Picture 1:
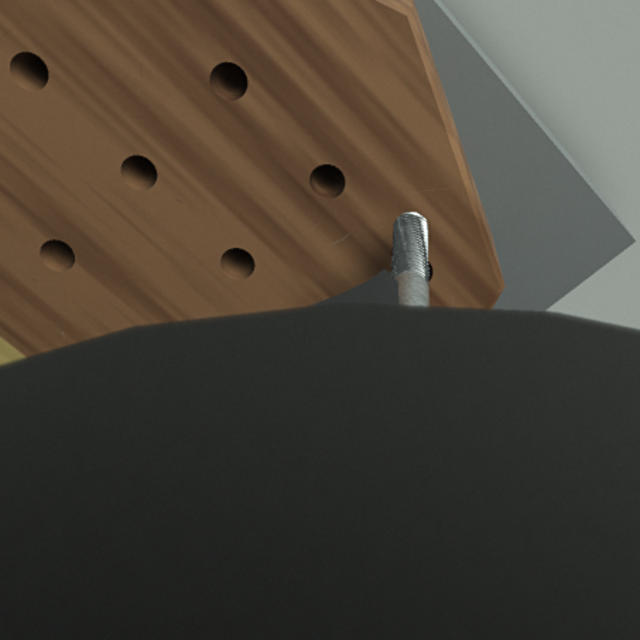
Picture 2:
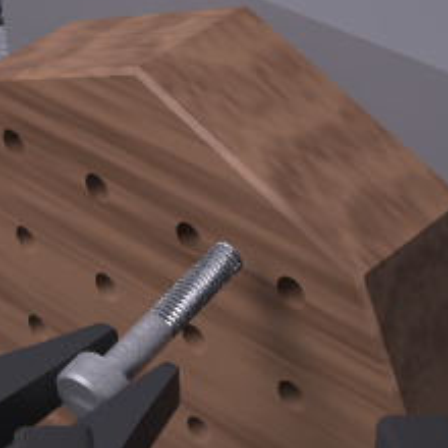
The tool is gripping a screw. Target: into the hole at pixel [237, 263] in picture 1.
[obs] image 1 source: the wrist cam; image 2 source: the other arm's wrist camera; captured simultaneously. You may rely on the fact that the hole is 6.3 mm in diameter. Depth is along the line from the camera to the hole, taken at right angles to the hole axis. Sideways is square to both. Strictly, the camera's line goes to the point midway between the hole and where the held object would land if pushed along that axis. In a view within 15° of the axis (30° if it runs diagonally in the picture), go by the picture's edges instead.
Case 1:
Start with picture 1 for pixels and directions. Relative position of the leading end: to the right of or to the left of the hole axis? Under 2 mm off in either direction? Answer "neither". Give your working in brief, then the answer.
Leading end at x=410, y=226, hole at x=237, y=263
Gap along the axis ≈ 5.5 mm
Pushed straight in, it lands at x=410, y=215
Its miss has a component of 154.4 px right
Scale that way ≈ 5.62 px/mm
Offset = 154.4 / 5.62 = 27.5 mm
So: Right

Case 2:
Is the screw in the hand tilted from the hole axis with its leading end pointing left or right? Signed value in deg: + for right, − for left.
-2

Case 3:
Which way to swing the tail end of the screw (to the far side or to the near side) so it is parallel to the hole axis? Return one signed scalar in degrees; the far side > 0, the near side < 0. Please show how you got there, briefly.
If it were straight, the screw would be seen about 20° from end-on
It's seen about 29° from end-on
Its tail end leans 29 - 20 = 9° to the far side, so its leading end points to the near side
So: -9

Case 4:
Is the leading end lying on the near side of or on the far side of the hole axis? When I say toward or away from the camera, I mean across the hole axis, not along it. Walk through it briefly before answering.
Picture 1: leading end at x=410, y=226, hole at x=237, y=263
Picture 2: leading end at x=228, y=255, hole at x=194, y=338
Let g be the gap along the axis, d the offset away from picture 1's camera, and s the offset to the right in picture 1
s ≈ 27.5 mm
In picture 1 it looks -18.6 mm out along the axis: 0.44 g + 0.88 d - 0.19 s = -18.6
In picture 2 it looks -12.4 mm out along the axis: 0.85 g + 0.18 d - 0.5 s = -12.4
Solving: g = 5.4 mm, d = -17.9 mm
So: Near side
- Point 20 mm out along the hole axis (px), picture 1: x=213, y=313
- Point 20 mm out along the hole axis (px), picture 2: x=115, y=395
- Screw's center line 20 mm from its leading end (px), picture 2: x=153, y=331
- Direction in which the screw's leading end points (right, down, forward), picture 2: [0.61, -0.59, 0.53]
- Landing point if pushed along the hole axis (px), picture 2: x=250, y=240

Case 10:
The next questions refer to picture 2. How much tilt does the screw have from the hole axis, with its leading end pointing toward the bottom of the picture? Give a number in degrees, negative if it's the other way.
-9

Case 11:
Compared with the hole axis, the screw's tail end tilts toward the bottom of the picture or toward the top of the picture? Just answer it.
Down
